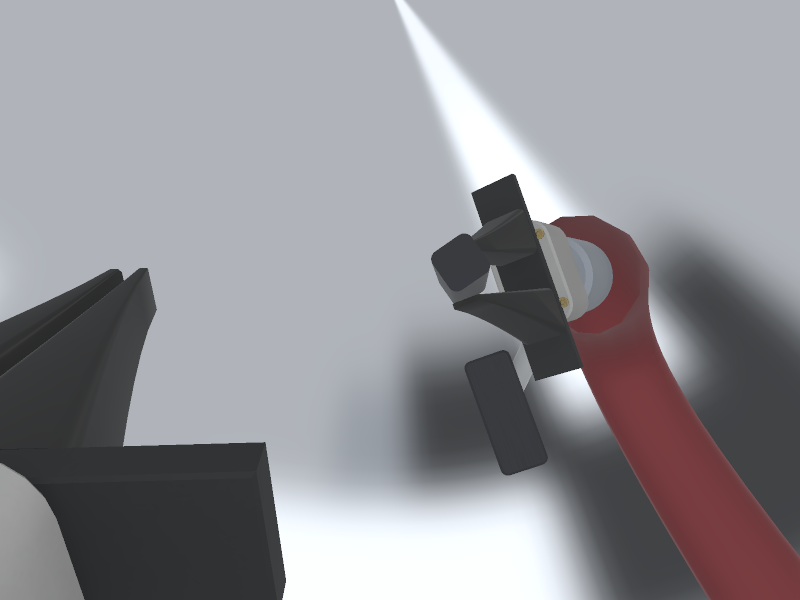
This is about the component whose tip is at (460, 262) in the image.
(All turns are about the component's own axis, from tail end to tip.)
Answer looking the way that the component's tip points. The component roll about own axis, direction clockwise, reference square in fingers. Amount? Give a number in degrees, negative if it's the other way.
17
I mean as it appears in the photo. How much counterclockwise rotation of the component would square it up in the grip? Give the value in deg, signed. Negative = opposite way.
-17
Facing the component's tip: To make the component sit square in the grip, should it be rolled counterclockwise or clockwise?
clockwise
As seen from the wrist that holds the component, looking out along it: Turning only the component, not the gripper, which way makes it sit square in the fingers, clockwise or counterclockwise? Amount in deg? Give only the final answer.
counterclockwise, 17°
